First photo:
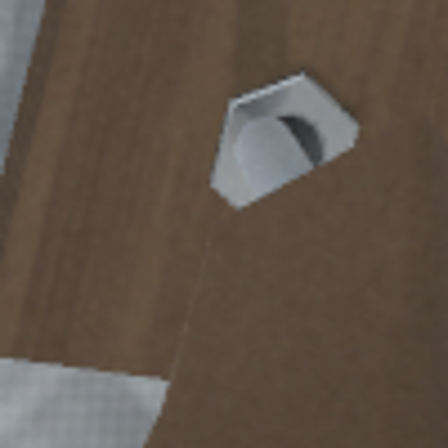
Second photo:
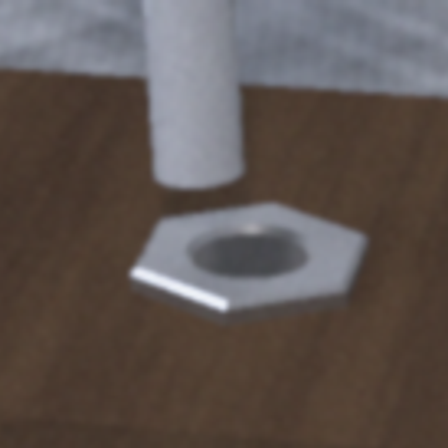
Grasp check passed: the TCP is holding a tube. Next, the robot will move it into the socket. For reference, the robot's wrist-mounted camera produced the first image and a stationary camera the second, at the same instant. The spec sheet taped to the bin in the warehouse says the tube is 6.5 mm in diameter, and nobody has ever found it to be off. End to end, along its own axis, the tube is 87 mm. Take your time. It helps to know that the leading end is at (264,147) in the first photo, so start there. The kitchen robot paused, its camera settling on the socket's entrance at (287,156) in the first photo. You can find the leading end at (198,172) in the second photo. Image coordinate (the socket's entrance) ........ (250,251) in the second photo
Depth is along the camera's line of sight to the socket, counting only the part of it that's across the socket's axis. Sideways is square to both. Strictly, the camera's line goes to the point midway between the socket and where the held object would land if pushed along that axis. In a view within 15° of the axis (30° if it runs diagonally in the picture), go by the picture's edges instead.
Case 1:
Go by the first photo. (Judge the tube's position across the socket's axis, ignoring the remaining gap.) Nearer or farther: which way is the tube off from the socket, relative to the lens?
Nearer
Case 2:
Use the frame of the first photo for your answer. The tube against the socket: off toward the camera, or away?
toward the camera
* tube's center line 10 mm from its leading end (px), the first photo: (277,170)
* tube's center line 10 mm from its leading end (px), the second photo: (191,37)
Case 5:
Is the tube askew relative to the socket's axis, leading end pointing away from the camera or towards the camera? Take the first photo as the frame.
away
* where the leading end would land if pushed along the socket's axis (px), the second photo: (199,236)
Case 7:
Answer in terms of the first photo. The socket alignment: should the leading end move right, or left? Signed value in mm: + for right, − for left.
1.7
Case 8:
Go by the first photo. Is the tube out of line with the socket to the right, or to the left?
left
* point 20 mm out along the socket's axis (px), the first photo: (326,220)
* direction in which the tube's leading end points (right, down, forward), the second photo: [0.07, 0.88, 0.48]
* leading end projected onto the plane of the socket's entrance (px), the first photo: (256,133)
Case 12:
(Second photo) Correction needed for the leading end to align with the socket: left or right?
right
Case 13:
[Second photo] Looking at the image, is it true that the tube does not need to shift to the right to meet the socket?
No
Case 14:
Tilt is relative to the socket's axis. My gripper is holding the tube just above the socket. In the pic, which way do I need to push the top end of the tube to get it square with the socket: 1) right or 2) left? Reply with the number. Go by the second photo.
1
